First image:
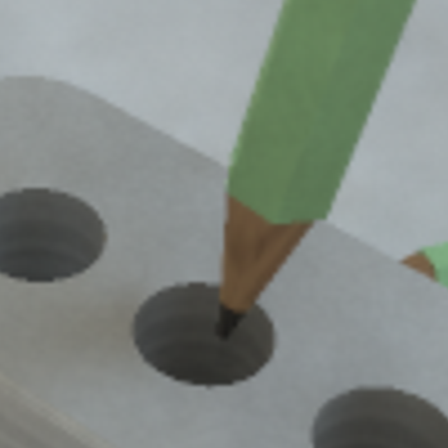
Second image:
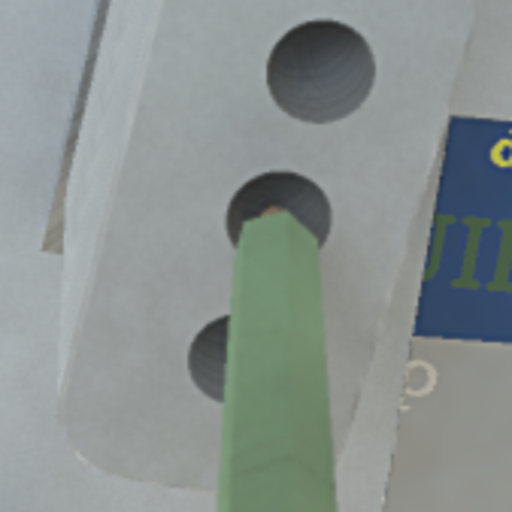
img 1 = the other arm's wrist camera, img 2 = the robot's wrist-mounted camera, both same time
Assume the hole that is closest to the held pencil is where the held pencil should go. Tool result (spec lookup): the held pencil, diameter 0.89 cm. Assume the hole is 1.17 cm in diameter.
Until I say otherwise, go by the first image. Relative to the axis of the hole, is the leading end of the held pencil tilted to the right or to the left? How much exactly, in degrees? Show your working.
Leading end at (223, 334)
20 mm back along its center line: (296, 139)
If it were straight, that would be at (254, 138)
The difference has a component of 41.4 px to the right
At about 14.0 px/mm, that's 41.4 / 14.0 = 3.0 mm
Its rear end leans asin(3.0 / 20) = 9° that way, so its leading end points to the left
Answer: 9° left

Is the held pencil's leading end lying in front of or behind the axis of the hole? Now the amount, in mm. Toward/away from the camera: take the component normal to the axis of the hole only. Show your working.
The first image: leading end at (223, 334), hole at (204, 333)
The second image: leading end at (275, 208), hole at (278, 220)
Let g be the gap along the axis, d the offset away from the first image's camera, and s the offset to the right in the first image
s ≈ 1.5 mm
In the first image it looks 0.1 mm out along the axis: 0.71 g + 0.71 d - 0.01 s = 0.1
In the second image it looks -0.1 mm across the axis (right is positive): -1.0 d - 0.08 s = -0.1
Solving: g = 0.2 mm, d = 0.0 mm
Answer: 0.0 mm

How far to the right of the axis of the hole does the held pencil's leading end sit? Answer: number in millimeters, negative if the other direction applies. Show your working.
Leading end at (223, 334), hole at (204, 333)
Gap along the axis ≈ 0.2 mm
Pushed straight in, it lands at (222, 336)
Its miss has a component of 19.0 px to the right
Scale that way ≈ 12.44 px/mm
Offset = 19.0 / 12.44 = 1.5 mm
Answer: 1.5

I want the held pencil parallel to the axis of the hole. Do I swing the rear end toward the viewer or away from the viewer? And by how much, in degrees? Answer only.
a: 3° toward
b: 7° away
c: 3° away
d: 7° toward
a
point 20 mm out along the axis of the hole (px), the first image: (233, 137)
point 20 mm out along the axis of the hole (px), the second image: (296, 301)
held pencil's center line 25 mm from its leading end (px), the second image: (275, 280)
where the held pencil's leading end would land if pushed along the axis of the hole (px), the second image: (275, 207)

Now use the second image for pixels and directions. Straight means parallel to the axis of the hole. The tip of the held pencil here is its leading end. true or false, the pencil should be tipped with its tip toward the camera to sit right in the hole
true

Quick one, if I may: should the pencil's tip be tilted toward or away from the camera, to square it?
Toward
